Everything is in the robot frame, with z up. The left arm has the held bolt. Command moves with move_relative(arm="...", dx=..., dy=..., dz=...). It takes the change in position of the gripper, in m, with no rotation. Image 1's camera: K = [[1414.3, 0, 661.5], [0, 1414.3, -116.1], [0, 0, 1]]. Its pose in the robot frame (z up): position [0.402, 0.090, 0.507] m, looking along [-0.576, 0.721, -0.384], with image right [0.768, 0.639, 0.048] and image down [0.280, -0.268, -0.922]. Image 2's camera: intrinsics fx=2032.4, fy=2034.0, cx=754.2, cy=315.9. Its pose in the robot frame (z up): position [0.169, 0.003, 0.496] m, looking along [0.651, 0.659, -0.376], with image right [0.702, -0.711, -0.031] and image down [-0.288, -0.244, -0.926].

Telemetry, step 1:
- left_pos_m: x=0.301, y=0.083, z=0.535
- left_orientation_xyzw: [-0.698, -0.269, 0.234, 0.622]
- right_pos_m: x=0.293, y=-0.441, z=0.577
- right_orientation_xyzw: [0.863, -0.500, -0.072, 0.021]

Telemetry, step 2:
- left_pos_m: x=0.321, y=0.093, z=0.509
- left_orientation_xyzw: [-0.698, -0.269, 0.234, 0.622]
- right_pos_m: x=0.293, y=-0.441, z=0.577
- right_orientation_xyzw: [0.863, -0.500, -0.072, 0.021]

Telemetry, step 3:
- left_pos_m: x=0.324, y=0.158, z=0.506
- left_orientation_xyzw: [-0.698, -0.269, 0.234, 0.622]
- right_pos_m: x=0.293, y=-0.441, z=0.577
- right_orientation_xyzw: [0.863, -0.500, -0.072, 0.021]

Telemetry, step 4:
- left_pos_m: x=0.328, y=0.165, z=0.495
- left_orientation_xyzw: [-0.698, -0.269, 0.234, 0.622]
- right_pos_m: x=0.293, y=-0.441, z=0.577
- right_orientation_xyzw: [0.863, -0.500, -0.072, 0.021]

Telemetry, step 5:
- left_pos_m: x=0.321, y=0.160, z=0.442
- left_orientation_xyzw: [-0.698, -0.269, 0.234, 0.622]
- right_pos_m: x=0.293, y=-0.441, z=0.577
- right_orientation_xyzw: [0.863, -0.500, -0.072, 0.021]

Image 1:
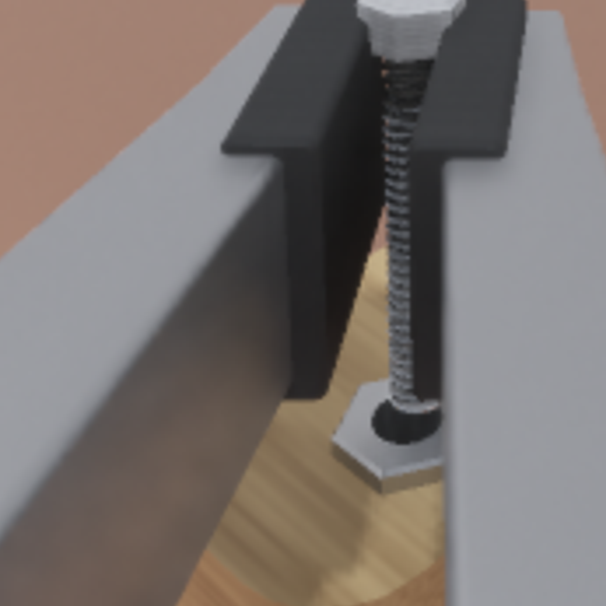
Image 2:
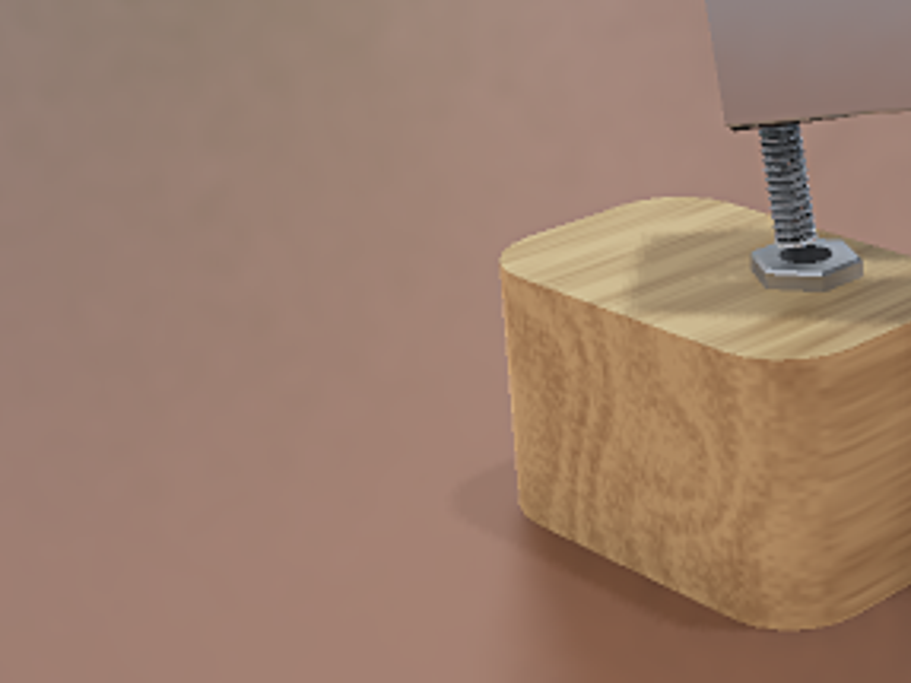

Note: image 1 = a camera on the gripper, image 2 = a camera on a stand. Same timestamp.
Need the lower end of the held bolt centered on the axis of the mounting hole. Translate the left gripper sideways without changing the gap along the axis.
move_relative(arm="left", dx=0.000, dy=-0.001, dz=0.000)
